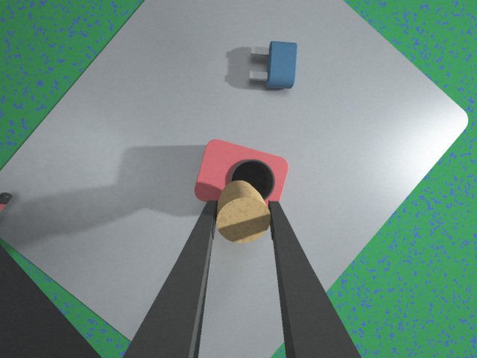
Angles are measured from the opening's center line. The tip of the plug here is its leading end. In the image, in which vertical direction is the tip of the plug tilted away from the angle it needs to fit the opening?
Up
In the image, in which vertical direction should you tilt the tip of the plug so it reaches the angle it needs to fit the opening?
Down
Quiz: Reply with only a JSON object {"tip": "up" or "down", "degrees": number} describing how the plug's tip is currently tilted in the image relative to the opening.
{"tip": "up", "degrees": 23}
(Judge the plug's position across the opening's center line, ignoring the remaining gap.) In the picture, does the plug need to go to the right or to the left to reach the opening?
It needs to go to the right.
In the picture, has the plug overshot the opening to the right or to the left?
It has overshot to the left.
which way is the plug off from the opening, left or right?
left
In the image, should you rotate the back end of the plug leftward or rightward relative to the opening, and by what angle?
Leftward, 5°
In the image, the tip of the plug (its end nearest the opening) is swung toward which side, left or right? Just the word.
left
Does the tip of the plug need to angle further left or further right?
Further right
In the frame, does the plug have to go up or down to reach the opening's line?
It has to go up in the frame.
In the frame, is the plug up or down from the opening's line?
It's down from the line in the frame.
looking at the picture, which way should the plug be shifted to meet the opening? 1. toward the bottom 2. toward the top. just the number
2
